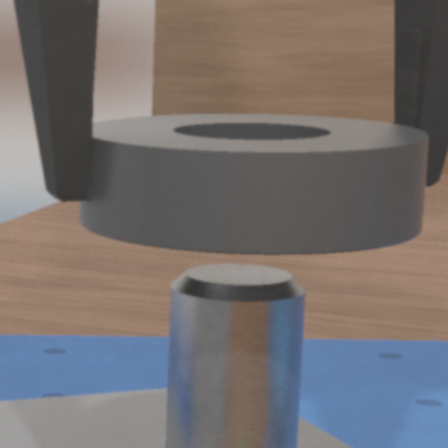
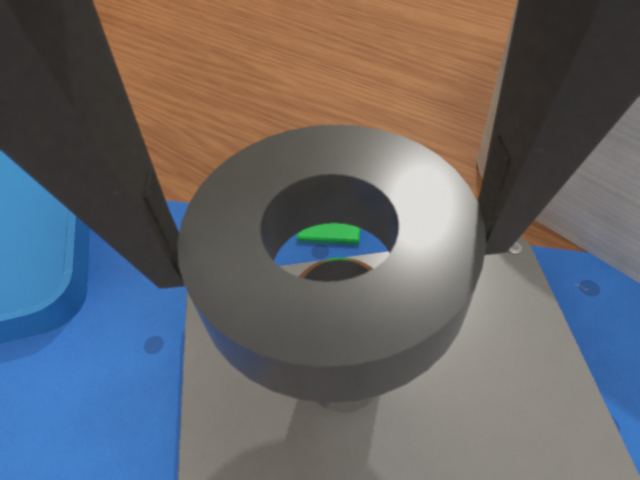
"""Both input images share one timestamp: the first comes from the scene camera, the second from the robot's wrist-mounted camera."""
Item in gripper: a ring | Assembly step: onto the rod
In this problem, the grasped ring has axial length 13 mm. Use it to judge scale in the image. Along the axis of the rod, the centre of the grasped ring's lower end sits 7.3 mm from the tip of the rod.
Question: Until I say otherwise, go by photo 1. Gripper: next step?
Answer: It's lined up and straight, so slide it straight on.
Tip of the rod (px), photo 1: (238, 274)
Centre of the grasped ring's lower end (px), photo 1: (247, 223)
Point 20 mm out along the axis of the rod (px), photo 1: (244, 136)
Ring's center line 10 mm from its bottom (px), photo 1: (250, 154)
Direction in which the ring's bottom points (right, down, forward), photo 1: [0.00, 0.97, 0.24]
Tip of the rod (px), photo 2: (339, 292)
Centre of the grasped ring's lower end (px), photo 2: (332, 270)
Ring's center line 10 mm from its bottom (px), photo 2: (330, 236)
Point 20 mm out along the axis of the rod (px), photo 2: (335, 226)
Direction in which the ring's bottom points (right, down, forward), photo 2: [0.06, 0.61, 0.79]
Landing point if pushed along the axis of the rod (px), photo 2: (333, 292)
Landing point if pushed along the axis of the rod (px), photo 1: (244, 273)

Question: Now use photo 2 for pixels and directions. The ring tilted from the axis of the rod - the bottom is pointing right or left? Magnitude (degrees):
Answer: 0 degrees

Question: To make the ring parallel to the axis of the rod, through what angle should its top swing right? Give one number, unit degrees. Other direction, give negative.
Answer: 0
